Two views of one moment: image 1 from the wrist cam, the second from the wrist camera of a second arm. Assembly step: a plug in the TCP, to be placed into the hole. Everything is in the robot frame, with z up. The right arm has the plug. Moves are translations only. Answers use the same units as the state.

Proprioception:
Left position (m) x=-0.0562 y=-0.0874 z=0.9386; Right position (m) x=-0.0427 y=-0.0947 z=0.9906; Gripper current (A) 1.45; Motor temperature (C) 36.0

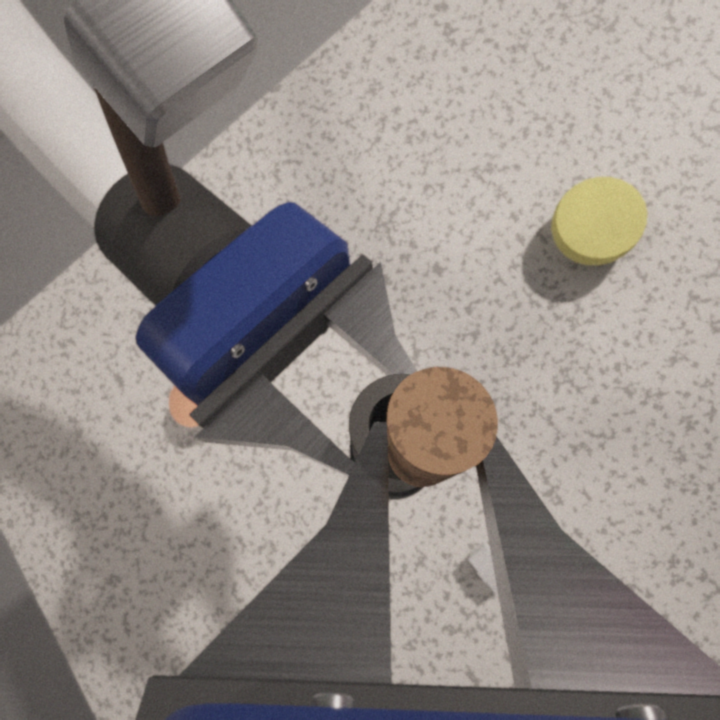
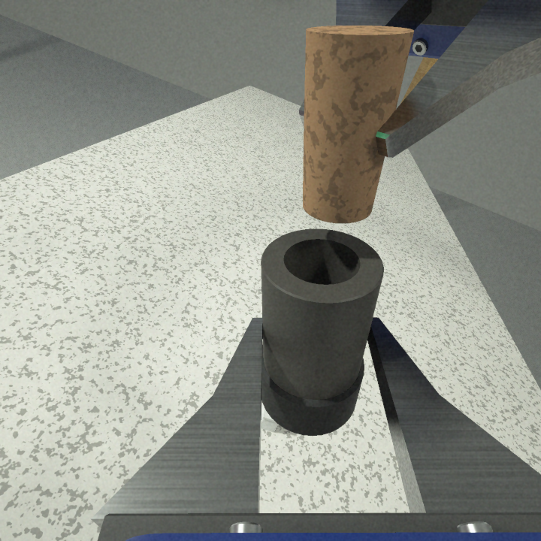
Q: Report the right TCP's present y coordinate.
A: -0.0947
